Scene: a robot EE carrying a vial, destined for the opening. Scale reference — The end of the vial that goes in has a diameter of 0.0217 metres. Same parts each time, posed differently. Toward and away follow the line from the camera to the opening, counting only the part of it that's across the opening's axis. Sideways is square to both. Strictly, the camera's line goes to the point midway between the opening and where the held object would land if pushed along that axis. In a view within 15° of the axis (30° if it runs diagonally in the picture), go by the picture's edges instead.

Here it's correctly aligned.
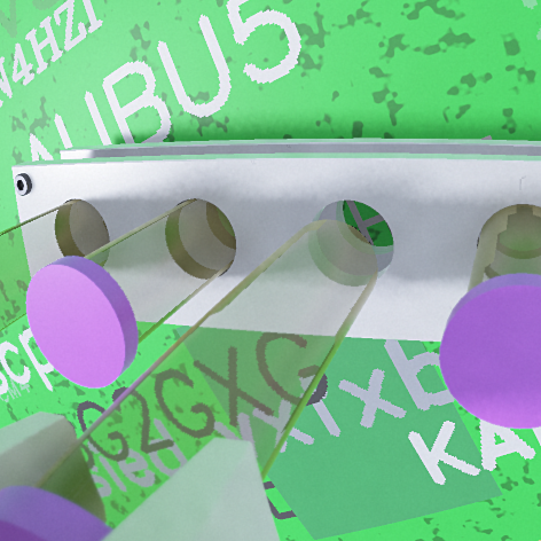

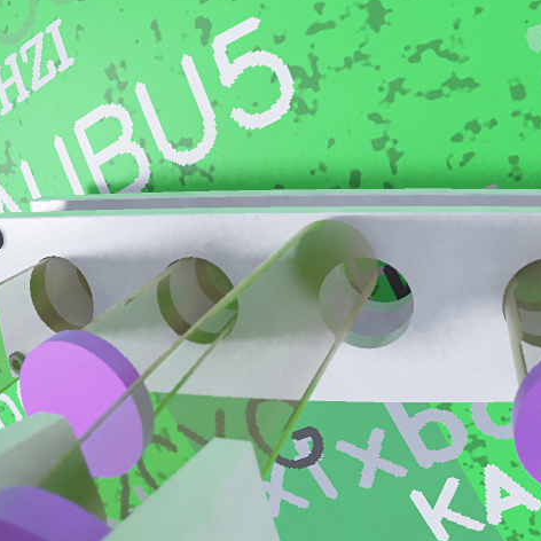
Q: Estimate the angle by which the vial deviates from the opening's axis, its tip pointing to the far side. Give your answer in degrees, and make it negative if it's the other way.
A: -6
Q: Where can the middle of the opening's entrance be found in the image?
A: (365, 304)
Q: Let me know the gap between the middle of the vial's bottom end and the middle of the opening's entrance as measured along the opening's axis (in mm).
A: 1.3 mm

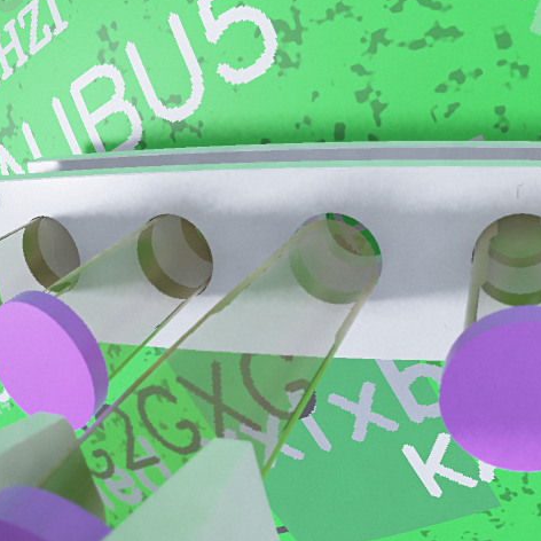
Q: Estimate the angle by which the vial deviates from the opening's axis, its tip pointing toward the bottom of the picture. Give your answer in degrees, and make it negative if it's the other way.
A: +1
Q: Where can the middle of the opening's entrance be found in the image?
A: (334, 259)
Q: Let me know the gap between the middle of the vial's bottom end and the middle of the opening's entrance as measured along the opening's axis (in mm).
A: 2.3 mm

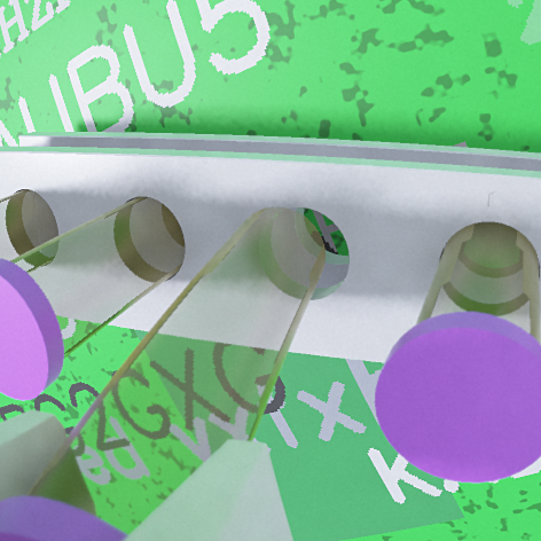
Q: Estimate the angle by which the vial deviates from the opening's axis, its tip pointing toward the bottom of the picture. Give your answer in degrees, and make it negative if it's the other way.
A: -2
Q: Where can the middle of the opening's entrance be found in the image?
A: (303, 254)
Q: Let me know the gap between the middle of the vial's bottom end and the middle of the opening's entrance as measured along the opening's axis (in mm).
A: 1.5 mm

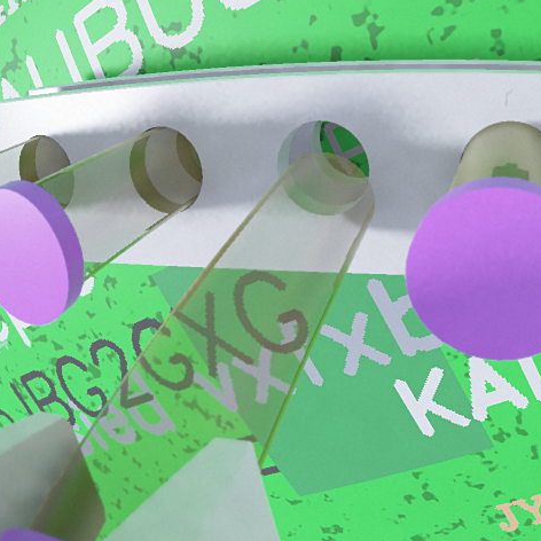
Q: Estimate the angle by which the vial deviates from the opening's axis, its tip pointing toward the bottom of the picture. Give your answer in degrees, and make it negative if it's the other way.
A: -8
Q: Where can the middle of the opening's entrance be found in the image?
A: (322, 169)
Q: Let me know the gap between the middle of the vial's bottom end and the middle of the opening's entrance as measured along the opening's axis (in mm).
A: 8.4 mm

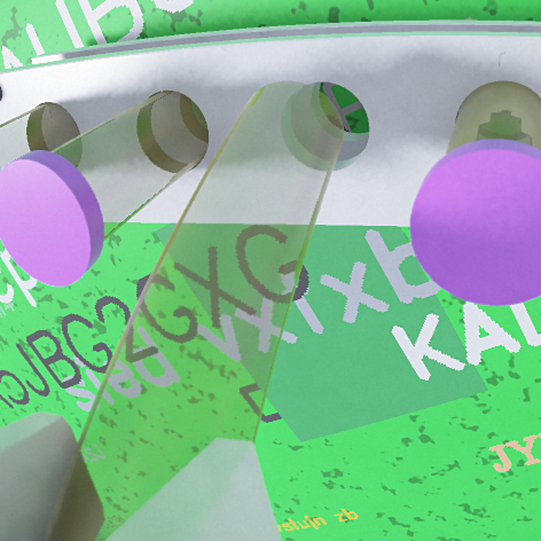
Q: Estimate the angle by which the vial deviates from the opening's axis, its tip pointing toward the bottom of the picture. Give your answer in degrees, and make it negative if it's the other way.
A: -16
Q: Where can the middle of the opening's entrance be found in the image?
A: (324, 127)
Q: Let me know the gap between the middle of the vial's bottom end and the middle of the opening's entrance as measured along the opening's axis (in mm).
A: 21.4 mm

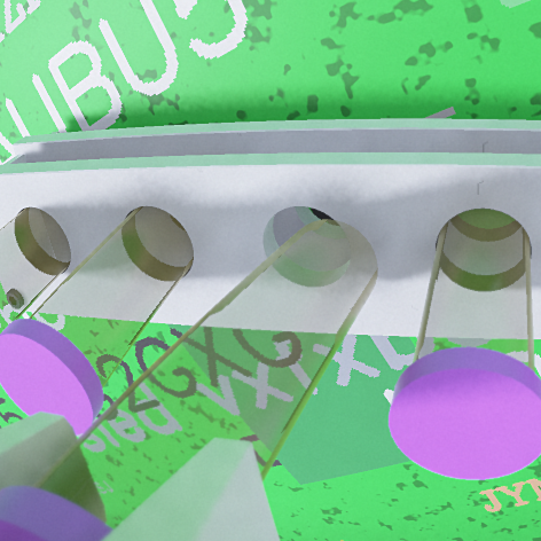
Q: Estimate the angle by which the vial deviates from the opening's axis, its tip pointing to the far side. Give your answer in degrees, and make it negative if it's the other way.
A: +9
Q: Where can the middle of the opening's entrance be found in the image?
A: (306, 248)
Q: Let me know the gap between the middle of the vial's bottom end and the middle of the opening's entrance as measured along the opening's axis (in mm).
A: 8.3 mm

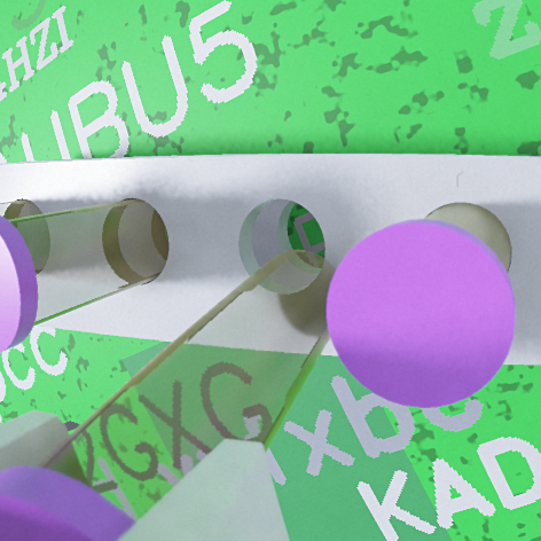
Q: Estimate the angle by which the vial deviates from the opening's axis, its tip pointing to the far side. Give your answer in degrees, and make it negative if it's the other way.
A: +3
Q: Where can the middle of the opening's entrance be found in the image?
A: (280, 246)
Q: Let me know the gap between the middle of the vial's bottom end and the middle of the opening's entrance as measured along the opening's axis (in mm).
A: 2.0 mm
